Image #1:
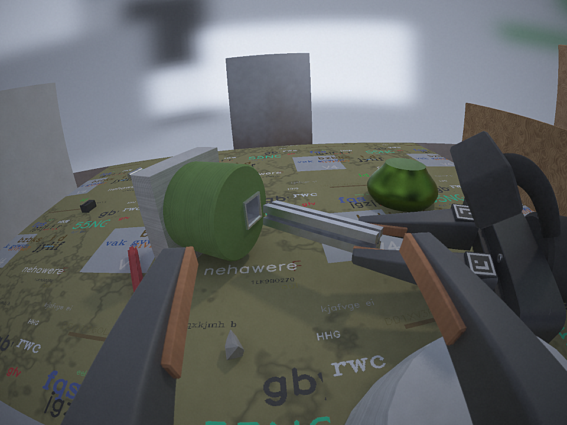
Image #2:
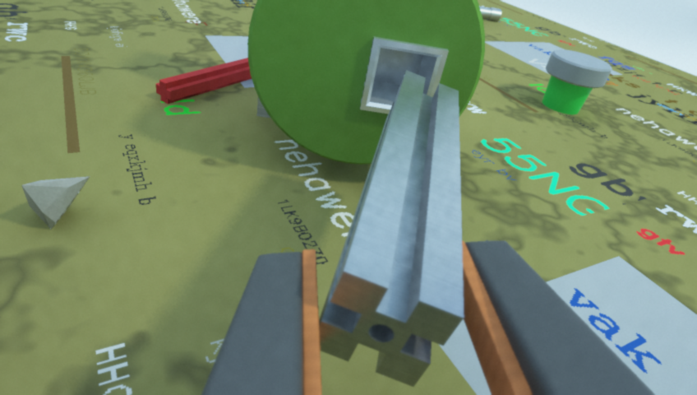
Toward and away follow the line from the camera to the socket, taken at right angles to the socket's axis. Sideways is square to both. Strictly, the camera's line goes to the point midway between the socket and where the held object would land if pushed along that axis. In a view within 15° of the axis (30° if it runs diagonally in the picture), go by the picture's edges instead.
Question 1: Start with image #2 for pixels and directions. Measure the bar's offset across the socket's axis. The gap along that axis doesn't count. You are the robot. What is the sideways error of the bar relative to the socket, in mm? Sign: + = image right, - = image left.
+3.0 mm
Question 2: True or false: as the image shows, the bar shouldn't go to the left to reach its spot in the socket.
False
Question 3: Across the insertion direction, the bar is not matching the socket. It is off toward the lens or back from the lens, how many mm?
Back from the lens, 4.3 mm.
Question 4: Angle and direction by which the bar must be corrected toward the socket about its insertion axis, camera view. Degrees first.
9° counterclockwise
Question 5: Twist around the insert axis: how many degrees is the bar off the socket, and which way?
9°, clockwise
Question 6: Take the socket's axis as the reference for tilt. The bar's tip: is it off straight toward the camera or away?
Away, by 6°.
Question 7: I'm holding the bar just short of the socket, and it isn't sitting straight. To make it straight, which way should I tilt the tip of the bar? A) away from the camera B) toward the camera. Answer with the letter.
B
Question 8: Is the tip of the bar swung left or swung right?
It's swung right.
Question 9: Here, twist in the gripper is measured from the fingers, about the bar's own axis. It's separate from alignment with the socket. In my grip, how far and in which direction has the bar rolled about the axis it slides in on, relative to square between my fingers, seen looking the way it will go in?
19° clockwise
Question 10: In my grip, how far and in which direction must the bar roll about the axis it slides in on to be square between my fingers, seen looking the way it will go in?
19° counterclockwise
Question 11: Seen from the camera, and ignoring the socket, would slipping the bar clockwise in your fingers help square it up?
No
